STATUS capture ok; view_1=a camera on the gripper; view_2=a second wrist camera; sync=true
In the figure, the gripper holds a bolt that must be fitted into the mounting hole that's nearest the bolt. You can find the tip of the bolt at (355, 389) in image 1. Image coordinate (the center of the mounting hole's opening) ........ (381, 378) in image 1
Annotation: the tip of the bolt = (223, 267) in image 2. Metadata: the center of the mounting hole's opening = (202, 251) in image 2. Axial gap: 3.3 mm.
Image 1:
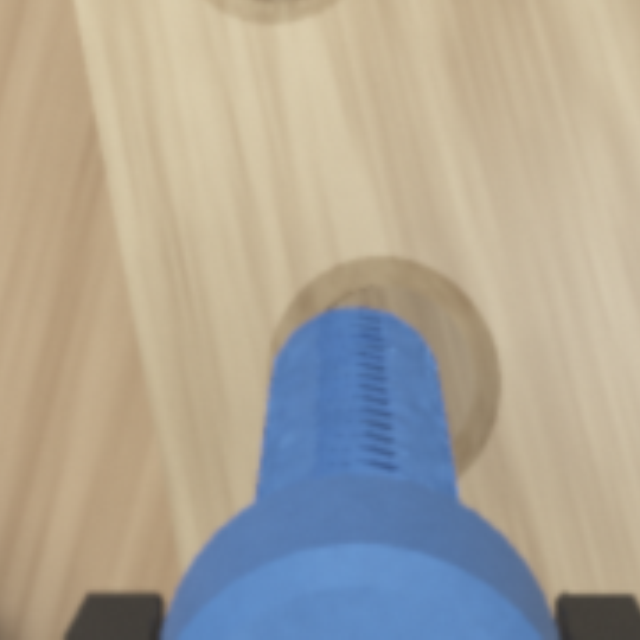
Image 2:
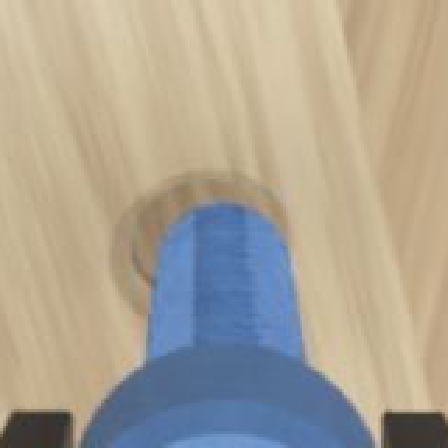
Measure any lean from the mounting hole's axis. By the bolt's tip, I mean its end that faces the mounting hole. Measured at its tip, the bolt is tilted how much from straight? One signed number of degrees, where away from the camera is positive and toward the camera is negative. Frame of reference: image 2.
+18°
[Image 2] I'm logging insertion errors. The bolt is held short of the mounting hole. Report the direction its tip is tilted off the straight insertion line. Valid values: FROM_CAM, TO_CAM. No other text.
FROM_CAM
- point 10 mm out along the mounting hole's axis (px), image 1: (359, 383)
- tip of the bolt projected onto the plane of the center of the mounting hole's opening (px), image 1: (362, 387)
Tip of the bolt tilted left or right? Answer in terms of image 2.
Right
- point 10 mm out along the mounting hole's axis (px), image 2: (221, 326)
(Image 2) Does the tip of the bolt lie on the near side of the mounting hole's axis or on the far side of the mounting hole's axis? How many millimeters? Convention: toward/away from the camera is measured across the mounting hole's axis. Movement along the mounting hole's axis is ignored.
0 mm
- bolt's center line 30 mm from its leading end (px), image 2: (226, 433)
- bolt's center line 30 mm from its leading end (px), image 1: (358, 593)
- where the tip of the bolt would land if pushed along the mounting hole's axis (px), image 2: (217, 244)
